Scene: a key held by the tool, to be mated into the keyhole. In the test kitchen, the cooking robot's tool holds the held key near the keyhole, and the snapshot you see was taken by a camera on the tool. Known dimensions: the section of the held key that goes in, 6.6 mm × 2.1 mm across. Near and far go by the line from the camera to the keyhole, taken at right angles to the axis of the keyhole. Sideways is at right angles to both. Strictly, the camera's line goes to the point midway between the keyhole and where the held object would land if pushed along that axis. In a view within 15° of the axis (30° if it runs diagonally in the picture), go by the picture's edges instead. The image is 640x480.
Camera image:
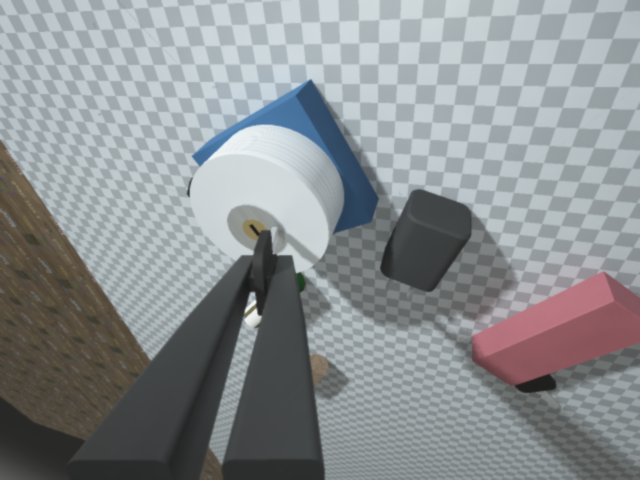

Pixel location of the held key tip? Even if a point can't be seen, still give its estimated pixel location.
(275, 231)

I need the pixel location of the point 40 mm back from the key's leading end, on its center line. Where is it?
(263, 277)

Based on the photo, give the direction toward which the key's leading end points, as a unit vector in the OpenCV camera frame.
[0.00, -0.42, 0.91]

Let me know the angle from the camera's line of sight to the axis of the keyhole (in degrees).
48°

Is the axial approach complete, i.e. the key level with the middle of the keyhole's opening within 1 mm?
Yes

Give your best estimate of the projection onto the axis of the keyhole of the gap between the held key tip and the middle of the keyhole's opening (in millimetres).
1 mm

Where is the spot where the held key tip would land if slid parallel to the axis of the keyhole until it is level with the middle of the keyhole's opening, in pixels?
(276, 230)

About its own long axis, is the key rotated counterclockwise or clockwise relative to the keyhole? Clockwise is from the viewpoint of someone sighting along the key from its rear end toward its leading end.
Clockwise

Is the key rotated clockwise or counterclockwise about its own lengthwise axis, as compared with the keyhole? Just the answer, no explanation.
Clockwise

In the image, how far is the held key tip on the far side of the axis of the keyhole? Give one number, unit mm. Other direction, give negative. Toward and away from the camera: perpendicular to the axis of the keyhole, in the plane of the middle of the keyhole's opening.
-7

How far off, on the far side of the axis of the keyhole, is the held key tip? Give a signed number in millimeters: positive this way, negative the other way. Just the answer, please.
-7

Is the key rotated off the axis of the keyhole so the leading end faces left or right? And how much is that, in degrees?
Left, 6°

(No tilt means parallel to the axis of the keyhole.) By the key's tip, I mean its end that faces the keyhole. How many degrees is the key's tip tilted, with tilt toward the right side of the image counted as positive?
-6°

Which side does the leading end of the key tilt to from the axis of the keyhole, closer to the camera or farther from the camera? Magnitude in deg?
Farther, 23°
